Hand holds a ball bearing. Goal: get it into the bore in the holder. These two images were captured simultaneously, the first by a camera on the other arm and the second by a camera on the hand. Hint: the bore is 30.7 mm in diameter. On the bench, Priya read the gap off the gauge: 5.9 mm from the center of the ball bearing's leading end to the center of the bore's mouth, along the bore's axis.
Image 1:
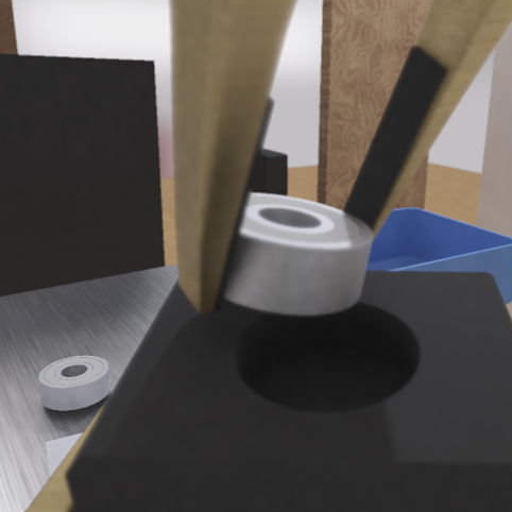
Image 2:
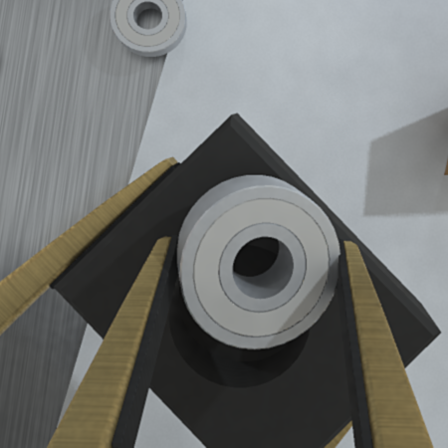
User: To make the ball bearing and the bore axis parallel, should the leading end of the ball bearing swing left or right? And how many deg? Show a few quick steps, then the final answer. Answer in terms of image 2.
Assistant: Leading end at (251, 248)
10 mm back along its center line: (261, 265)
If it were straight, that would be at (249, 263)
The difference has a component of 12.7 px right
At about 5.38 px/mm, that's 12.7 / 5.38 = 2.4 mm
Its rear end leans asin(2.4 / 10) = 14° that way, so its leading end points left
Answer: right, 14 deg
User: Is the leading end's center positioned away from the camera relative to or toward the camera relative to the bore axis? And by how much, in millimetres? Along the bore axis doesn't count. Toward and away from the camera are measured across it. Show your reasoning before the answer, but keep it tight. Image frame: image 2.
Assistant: Image 2: leading end at (251, 248), bore at (240, 315)
Image 1: leading end at (279, 276), bore at (328, 347)
Let g be the gap along the axis, d the offset away from image 2's camera, and s the offset to the right in image 2
s ≈ -0.1 mm
In image 2 it looks -12.8 mm out along the axis: 0.38 g + 0.93 d = -12.8
In image 1 it looks 12.8 mm out along the axis: 0.81 g - 0.5 d + 0.31 s = 12.8
Solving: g = 5.9 mm, d = -16.2 mm
Answer: toward, 16.2 mm
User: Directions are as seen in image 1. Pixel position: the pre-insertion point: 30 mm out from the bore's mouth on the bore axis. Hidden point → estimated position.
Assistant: (326, 176)
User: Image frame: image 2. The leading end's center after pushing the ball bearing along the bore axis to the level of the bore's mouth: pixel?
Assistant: (253, 241)
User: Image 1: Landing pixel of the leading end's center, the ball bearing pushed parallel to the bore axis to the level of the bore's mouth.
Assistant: (281, 304)
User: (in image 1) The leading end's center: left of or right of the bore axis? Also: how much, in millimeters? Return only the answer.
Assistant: left, 8.0 mm
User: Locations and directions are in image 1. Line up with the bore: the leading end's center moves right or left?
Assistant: right
